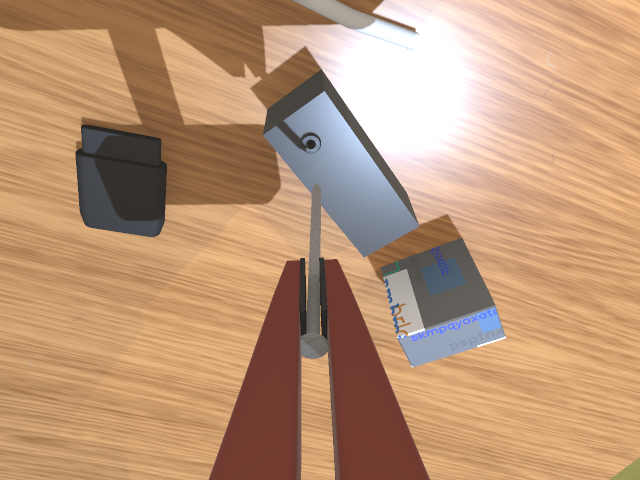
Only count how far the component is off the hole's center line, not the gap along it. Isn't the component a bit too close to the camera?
No

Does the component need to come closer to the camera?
Yes.

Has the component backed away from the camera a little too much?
Yes

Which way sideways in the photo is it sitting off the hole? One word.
right

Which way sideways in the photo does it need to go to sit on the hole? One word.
left

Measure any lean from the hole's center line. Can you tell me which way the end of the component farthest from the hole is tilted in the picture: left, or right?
Left
